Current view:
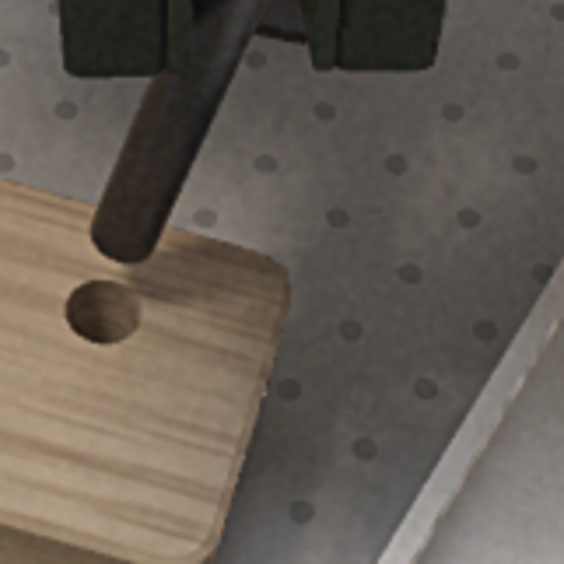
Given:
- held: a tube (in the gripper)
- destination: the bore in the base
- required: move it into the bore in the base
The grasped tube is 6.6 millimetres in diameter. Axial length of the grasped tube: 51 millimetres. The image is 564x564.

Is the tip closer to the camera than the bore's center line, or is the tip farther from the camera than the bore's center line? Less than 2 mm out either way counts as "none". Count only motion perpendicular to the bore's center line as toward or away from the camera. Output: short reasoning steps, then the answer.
Tip at (123, 235), bore at (103, 311)
Gap along the axis ≈ 8.5 mm
Pushed straight in, it lands at (114, 286)
Its miss has a component of 26.8 px farther from the camera
Scale that way ≈ 8.57 px/mm
Offset = 26.8 / 8.57 = 3.1 mm
=> farther

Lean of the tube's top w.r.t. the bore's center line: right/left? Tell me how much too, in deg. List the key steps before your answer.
Tip at (123, 235)
30 mm back along its center line: (215, 21)
If it were straight, that would be at (157, 17)
The difference has a component of 57.2 px right
At about 12.22 px/mm, that's 57.2 / 12.22 = 4.7 mm
Its top leans asin(4.7 / 30) = 9° that way, so its tip points left
=> right, 9°

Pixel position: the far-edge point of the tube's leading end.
(127, 207)

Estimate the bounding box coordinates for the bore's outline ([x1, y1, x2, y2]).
[64, 279, 141, 344]

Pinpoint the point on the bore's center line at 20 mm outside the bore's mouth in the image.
(122, 185)

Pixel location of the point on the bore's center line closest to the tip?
(111, 261)
